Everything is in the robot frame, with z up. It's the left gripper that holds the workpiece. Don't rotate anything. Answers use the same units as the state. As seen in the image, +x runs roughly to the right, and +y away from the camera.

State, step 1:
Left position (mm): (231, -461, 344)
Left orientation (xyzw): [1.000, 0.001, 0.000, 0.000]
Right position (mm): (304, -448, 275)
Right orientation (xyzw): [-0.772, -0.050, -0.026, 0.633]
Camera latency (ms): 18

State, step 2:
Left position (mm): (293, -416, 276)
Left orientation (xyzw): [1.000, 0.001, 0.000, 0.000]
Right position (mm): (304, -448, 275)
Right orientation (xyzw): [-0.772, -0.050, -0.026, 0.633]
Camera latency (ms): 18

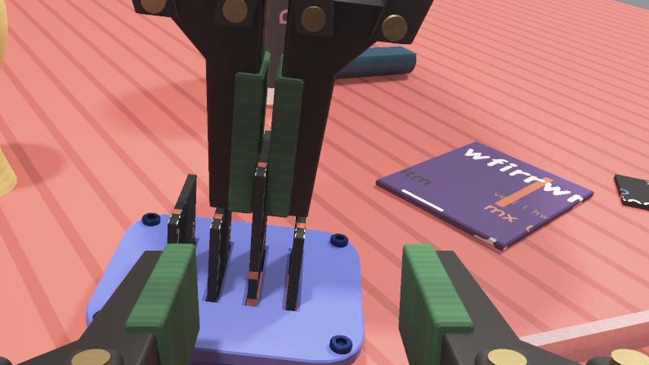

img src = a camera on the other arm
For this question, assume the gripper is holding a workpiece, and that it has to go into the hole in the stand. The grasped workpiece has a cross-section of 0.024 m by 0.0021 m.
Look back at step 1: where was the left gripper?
(231, -461, 344)
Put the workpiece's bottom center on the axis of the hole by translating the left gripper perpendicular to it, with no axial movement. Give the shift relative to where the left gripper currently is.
(0, 0, 0)
